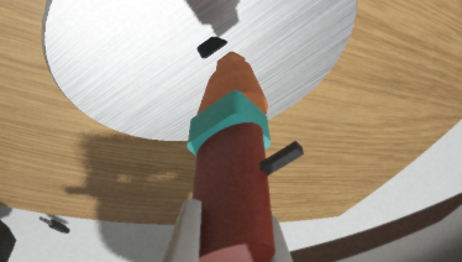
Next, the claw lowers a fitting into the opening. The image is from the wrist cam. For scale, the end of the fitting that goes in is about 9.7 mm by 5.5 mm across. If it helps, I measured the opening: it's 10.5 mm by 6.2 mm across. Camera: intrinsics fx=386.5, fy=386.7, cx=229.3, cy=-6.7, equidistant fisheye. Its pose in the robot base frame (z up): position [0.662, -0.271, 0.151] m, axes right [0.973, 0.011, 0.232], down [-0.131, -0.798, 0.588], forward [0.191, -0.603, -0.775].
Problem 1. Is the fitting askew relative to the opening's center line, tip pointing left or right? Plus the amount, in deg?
9 deg right
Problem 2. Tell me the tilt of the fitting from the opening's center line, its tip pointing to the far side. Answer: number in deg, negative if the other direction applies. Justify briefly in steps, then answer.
If it were straight, the fitting would be seen about 49° from end-on
It's seen about 30° from end-on
Its rear end leans 49 - 30 = 19° to the near side, so its tip points to the far side
Answer: 19
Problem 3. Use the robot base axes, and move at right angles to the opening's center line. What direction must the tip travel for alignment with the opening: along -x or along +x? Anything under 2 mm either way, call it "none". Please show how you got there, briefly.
Move right ≈ -4.6 mm, along [0.98, 0.20, 0.00]
Move to the far side ≈ 1.8 mm, along [0.20, -0.98, 0.00]
x: -4.6 × 0.98 + 1.8 × 0.2 = -4.1 mm
Answer: -x
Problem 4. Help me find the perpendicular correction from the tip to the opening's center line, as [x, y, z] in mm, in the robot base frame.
[-4.1, -2.7, 0.0]
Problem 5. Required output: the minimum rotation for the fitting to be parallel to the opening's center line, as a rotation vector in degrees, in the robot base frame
[17, 13, 0]
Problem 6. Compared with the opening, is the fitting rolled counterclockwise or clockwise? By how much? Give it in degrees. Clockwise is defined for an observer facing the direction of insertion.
3 deg counterclockwise
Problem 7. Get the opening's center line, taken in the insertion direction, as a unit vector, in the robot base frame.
[0.00, 0.00, -1.00]
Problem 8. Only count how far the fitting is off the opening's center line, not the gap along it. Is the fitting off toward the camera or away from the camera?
toward the camera
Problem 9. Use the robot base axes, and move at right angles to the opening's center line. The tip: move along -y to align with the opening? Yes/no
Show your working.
Move right ≈ -4.6 mm, along [0.98, 0.20, 0.00]
Move to the far side ≈ 1.8 mm, along [0.20, -0.98, 0.00]
y: -4.6 × 0.2 + 1.8 × -0.98 = -2.7 mm
Answer: Yes
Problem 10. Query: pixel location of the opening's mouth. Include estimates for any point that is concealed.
(210, 46)
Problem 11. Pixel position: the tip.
(229, 61)
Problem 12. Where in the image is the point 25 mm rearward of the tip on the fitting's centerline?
(228, 107)
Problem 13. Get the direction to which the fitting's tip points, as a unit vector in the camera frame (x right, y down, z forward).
[0.00, -0.35, 0.94]
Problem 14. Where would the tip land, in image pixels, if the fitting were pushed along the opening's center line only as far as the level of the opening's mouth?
(222, 39)
